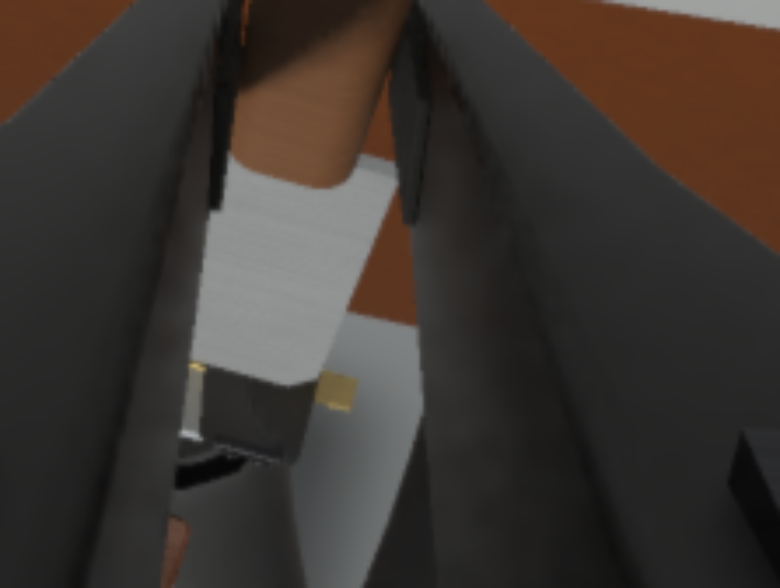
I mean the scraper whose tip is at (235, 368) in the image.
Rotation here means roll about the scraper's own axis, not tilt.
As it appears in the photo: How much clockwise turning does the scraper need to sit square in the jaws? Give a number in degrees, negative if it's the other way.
-10
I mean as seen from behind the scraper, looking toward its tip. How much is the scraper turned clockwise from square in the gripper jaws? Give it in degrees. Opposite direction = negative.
10
